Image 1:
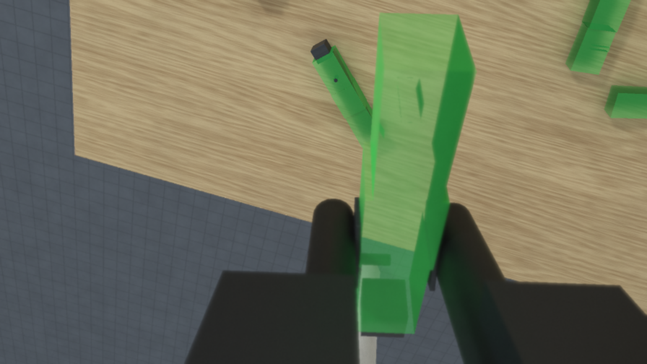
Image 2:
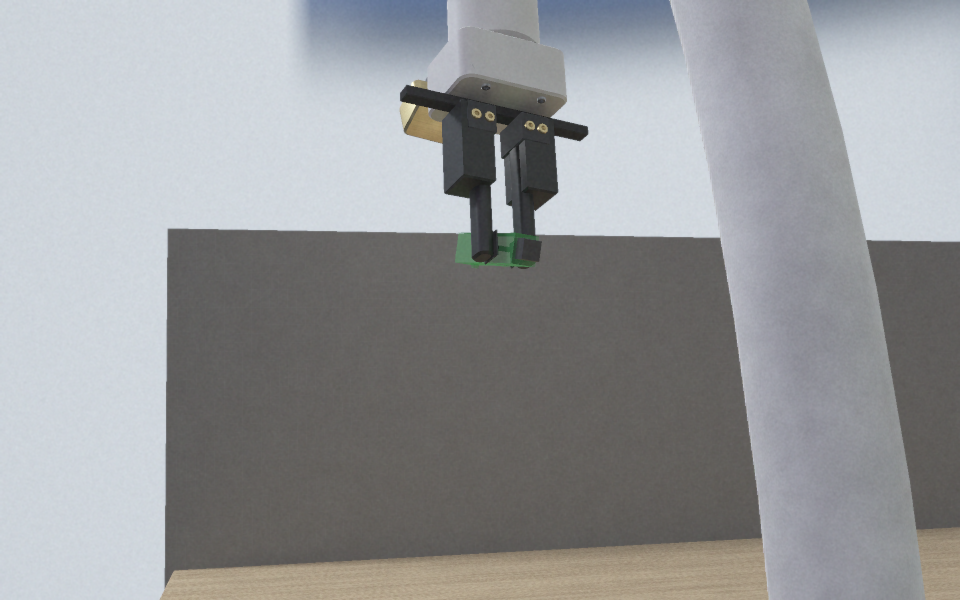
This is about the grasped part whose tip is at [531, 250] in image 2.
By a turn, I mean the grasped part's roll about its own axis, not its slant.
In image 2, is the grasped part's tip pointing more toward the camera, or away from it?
toward
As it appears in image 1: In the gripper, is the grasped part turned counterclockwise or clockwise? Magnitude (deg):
0°
